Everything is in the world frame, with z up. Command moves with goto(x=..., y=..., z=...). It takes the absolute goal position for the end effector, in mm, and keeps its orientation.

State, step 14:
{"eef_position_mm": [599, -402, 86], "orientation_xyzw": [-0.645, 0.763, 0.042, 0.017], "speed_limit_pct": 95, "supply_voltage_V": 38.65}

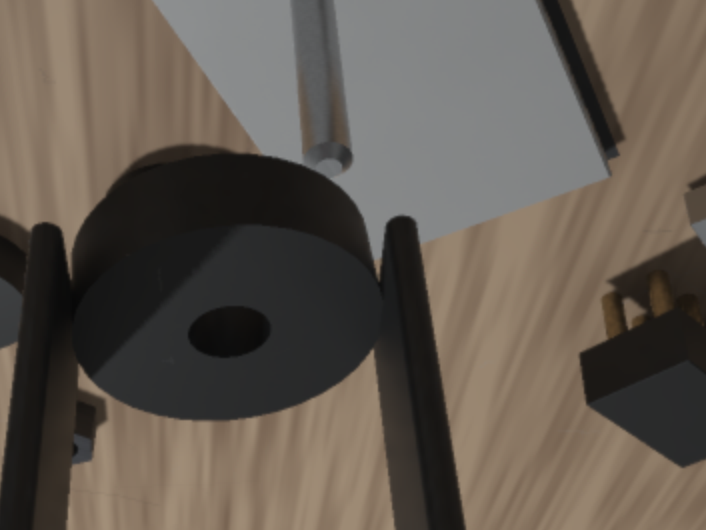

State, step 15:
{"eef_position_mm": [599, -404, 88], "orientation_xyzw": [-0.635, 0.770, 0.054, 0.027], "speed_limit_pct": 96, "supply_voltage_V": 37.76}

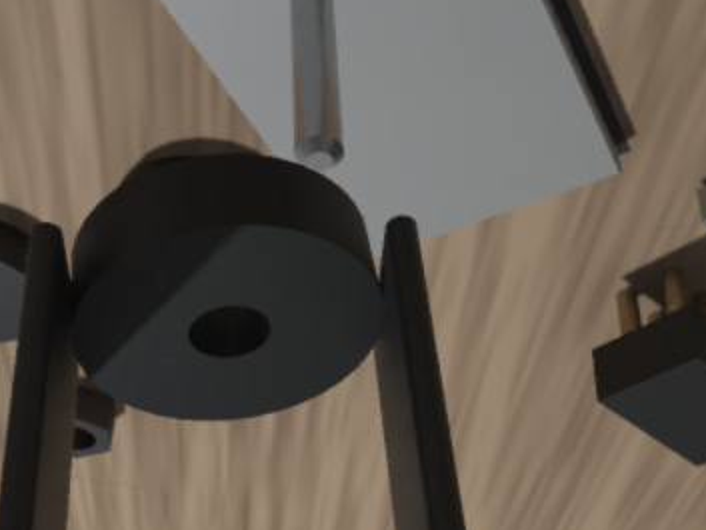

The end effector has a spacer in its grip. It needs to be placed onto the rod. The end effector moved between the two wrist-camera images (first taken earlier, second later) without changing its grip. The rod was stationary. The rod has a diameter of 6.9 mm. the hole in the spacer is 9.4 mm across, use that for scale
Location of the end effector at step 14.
[599, -402, 86]
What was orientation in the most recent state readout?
[-0.635, 0.770, 0.054, 0.027]
